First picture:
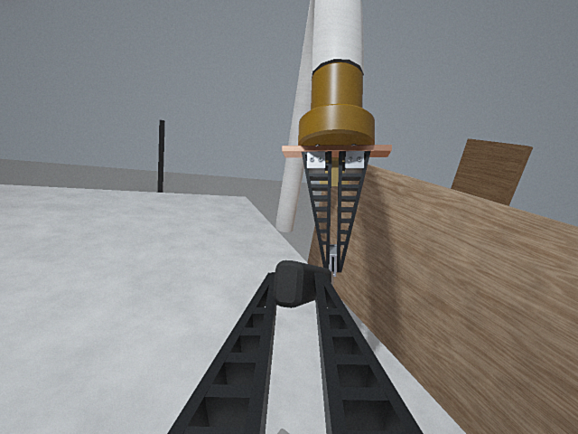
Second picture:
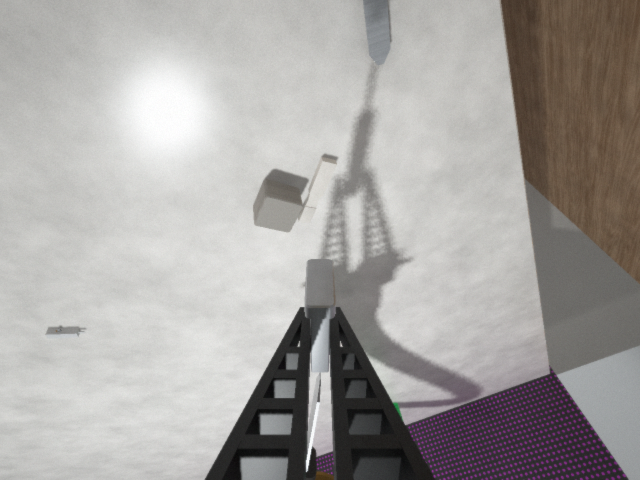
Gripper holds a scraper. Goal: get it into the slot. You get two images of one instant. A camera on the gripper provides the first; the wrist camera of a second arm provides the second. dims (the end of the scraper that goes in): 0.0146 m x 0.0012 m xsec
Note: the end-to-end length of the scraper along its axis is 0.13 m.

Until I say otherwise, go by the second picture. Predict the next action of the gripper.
Tilt the scraper's tail end 8 degrees right and 18 degrees farther from the camera, pivoting on its tip. Shift the scraper 4.9 mm closer to the camera. Then guide it straight in.

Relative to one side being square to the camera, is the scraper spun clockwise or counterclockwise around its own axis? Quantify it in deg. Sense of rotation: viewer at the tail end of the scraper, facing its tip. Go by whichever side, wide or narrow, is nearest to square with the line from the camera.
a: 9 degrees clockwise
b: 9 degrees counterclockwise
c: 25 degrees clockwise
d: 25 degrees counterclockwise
a

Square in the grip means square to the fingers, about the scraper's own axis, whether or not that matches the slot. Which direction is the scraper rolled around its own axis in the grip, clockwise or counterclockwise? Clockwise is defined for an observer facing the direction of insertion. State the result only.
Clockwise
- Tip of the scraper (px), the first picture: (333,281)
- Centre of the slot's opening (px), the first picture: (333,265)
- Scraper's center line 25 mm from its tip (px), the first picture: (328,281)
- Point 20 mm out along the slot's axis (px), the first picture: (333,272)
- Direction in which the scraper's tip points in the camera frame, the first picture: [0.28, 0.20, 0.94]
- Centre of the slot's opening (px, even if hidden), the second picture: (319,349)
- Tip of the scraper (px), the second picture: (320,375)
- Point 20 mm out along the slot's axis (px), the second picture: (319,377)
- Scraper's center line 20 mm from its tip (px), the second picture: (314,410)
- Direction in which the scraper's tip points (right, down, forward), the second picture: [0.14, -0.94, -0.30]
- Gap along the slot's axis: 26.8 mm
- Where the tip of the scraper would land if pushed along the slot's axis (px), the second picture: (320,339)
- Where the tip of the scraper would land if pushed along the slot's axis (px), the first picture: (333,271)

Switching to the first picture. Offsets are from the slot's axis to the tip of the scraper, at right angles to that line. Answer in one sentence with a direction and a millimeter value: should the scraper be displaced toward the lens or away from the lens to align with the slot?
It should be displaced 4.9 mm toward the lens.
